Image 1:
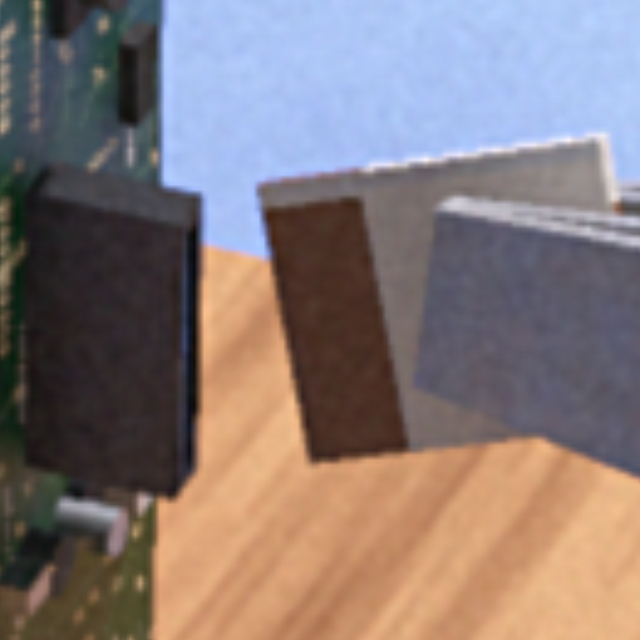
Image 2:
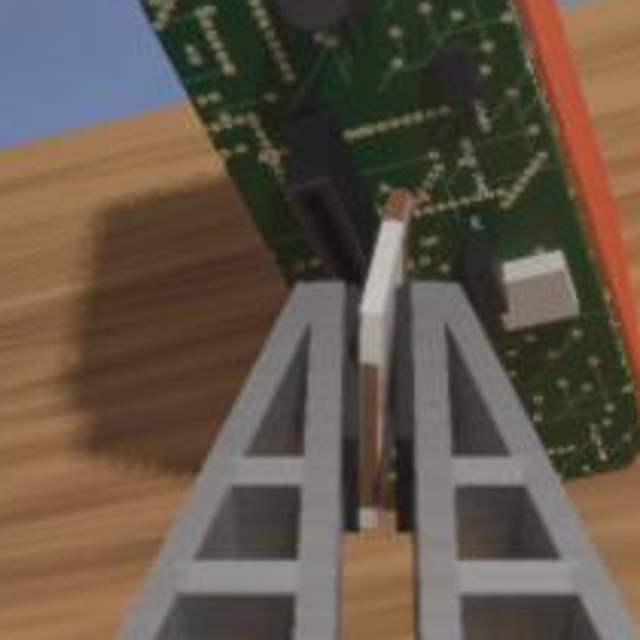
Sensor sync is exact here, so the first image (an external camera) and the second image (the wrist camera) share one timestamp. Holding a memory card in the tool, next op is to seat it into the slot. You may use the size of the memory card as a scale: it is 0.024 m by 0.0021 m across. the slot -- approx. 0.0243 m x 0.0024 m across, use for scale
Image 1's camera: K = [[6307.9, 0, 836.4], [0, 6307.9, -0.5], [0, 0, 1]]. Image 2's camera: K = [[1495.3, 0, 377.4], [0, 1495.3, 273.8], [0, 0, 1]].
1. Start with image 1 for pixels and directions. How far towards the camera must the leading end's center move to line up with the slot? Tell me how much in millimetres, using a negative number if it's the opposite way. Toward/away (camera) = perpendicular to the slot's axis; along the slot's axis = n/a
+5
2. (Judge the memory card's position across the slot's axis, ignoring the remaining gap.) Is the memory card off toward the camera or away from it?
away
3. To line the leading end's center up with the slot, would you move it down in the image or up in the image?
Down
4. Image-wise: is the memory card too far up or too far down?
Too far up
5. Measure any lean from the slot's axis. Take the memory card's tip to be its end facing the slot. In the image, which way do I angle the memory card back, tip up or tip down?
Tip up
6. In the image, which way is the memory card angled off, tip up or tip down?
Tip down
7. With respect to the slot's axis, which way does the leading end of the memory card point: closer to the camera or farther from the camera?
Farther
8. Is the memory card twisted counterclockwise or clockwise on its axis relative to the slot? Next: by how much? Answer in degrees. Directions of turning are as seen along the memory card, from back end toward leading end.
18.2° clockwise
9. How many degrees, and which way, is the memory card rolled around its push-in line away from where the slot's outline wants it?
18.2° clockwise.
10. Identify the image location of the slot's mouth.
(191, 350)
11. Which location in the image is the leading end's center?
(286, 323)
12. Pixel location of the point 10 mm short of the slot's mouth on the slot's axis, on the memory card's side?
(303, 376)
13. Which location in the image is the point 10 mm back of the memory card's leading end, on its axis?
(391, 309)
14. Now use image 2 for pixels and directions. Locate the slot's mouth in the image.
(345, 265)
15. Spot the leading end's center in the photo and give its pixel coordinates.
(398, 285)
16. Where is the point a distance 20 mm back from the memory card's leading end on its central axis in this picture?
(381, 365)
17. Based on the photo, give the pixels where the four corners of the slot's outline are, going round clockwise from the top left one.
(300, 195), (320, 190), (386, 329), (367, 334)
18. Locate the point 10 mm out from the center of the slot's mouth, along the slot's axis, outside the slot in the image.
(344, 326)
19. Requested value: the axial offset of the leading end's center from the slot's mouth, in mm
6
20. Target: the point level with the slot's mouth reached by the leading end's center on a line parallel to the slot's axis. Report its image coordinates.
(397, 251)
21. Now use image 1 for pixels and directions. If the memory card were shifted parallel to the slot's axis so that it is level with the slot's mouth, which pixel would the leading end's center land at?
(222, 308)
